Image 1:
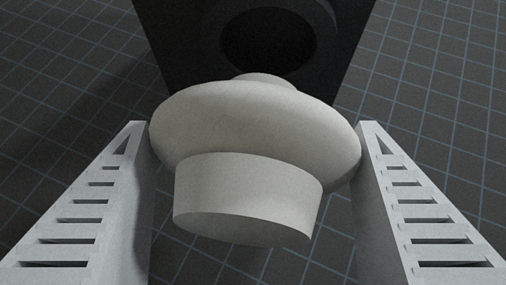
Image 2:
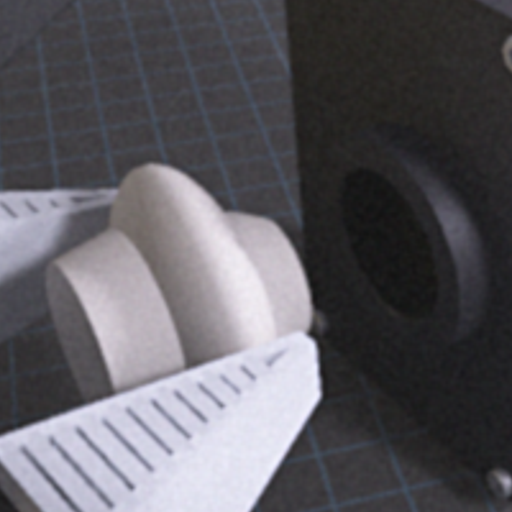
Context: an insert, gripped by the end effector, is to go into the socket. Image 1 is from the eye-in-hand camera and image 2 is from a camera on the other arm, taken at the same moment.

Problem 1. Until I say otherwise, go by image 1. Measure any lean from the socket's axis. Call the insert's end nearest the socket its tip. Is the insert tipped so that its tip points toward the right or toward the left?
Its tip points toward the right.
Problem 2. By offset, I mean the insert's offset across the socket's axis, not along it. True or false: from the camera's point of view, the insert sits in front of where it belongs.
True
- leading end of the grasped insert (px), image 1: [261, 100]
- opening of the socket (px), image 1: [267, 48]
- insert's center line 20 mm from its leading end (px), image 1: [252, 157]
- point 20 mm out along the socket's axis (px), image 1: [265, 93]
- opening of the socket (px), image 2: [385, 246]
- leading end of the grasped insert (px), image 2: [280, 277]
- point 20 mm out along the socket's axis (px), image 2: [306, 283]
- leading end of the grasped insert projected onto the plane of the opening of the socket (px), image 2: [381, 231]
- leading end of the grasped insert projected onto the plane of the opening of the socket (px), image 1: [264, 42]
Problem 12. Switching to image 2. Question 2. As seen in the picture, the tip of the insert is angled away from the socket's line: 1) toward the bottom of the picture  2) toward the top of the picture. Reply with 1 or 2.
1
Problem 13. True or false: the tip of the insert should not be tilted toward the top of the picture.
False
